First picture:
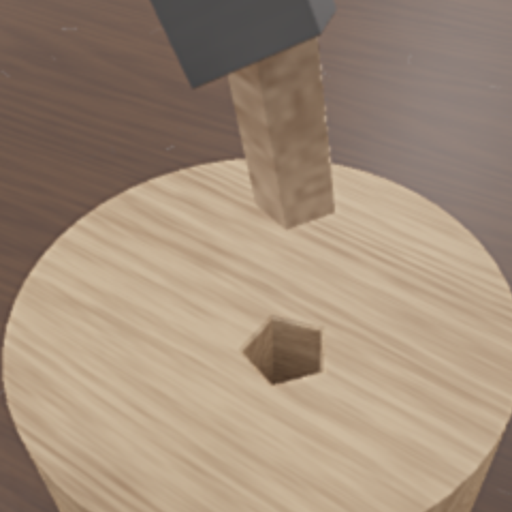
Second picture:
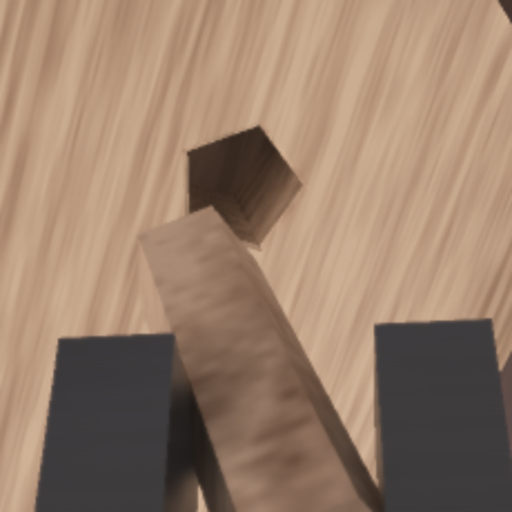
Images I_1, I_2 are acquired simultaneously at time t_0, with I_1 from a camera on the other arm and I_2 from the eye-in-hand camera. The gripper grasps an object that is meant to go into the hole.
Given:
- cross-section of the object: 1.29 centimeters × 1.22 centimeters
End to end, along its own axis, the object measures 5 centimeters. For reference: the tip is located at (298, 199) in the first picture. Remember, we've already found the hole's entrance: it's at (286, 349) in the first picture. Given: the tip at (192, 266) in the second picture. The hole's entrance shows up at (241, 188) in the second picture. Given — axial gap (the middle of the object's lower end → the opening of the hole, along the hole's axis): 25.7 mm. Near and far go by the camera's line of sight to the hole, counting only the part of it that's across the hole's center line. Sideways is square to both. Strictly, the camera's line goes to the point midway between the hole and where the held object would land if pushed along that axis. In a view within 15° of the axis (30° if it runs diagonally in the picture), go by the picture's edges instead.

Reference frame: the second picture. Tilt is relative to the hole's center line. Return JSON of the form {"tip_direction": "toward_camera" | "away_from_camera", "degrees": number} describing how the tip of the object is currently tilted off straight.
{"tip_direction": "toward_camera", "degrees": 8}
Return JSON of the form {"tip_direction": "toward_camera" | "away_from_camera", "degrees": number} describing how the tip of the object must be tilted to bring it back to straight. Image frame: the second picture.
{"tip_direction": "away_from_camera", "degrees": 8}
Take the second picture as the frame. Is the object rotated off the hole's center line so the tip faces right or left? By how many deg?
Left, 1°
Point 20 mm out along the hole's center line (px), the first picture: (285, 267)
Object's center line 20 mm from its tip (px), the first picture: (280, 84)
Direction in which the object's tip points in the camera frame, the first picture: [0.18, 0.57, 0.80]
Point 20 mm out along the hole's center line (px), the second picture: (269, 238)
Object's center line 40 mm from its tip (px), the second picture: (289, 493)
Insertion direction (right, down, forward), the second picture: [-0.21, -0.46, 0.87]
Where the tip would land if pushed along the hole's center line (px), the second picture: (167, 197)
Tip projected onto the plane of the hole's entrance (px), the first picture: (297, 311)
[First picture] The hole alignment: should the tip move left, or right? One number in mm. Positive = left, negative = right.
1.9
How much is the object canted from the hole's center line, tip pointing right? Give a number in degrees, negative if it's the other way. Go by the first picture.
7
